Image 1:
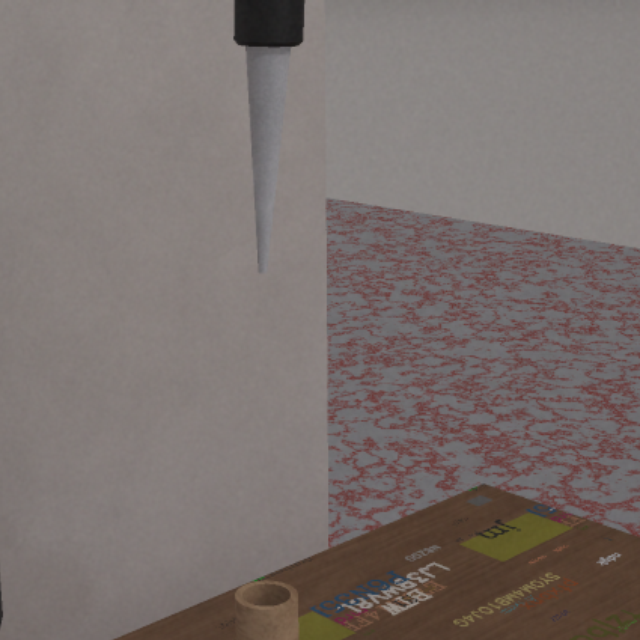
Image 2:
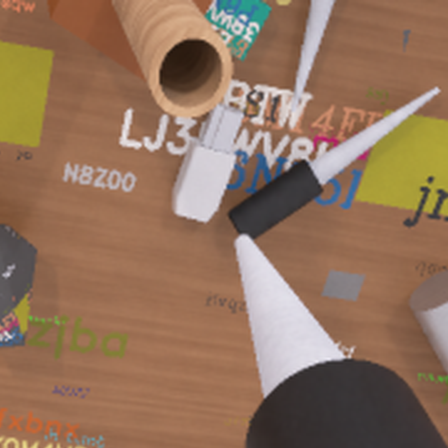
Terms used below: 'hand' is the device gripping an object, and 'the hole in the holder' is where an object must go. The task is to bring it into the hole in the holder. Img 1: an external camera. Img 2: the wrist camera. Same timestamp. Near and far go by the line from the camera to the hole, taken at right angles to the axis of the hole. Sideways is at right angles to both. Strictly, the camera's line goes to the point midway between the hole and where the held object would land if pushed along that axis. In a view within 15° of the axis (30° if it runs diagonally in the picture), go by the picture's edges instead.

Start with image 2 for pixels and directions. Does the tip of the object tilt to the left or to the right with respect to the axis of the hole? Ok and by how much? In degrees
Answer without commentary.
Right, 1°

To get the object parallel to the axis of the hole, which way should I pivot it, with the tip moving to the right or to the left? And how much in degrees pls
Left, 1°

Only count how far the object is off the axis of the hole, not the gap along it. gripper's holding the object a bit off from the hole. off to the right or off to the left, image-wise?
to the left

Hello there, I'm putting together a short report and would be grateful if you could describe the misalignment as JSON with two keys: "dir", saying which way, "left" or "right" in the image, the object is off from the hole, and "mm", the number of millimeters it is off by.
{"dir": "left", "mm": 5}

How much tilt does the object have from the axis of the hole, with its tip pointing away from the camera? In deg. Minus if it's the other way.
3

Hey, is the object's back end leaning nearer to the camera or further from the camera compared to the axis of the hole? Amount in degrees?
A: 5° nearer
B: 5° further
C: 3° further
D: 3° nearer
D
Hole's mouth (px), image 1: (266,594)
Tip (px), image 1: (262,272)
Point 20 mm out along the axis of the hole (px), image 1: (264,522)
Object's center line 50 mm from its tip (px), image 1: (268,58)
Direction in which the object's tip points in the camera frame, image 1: [-0.01, 0.96, 0.29]
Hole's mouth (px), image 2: (190,73)
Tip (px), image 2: (243,242)
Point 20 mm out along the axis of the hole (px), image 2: (206,100)
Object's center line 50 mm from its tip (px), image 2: (323,419)
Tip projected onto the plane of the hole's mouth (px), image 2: (166,88)
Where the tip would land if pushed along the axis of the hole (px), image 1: (269,585)

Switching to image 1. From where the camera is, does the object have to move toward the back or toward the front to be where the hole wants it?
front

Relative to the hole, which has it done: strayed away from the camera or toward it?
away
